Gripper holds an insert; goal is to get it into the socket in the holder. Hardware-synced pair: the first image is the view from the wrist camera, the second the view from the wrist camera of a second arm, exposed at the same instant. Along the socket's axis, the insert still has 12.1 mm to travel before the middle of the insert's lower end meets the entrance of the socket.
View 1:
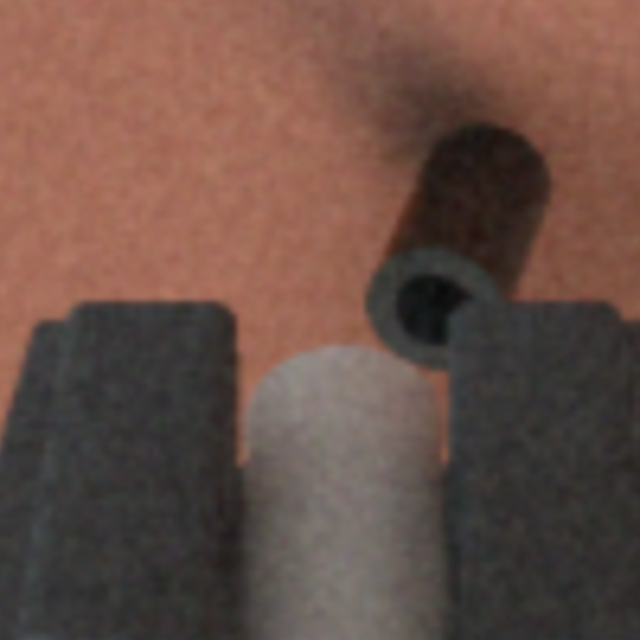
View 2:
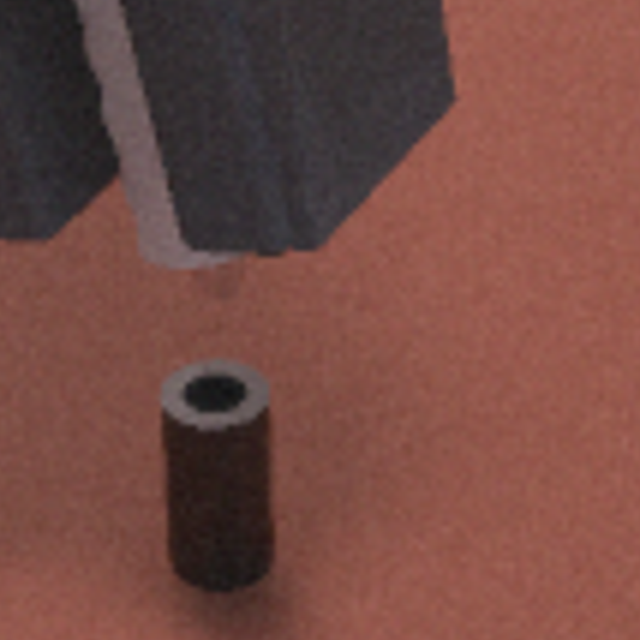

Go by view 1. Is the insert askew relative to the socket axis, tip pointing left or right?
Left
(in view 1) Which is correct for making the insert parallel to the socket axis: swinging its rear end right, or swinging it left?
Left
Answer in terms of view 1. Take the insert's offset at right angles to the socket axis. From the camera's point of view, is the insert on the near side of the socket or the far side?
The near side.
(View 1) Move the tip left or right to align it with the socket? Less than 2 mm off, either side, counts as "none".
Right
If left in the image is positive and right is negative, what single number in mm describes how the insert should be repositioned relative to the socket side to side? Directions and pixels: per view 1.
-3.4 mm
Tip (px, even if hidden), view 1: (344, 375)
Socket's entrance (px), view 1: (434, 310)
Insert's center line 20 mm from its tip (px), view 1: (343, 597)
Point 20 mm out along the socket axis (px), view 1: (358, 493)
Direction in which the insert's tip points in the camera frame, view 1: [0.00, -0.58, 0.81]
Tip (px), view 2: (226, 293)
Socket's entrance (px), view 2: (214, 393)
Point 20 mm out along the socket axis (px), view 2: (206, 181)
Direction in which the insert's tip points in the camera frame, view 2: [0.24, 0.88, 0.42]
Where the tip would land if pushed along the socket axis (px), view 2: (231, 420)
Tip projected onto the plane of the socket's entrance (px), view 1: (391, 270)
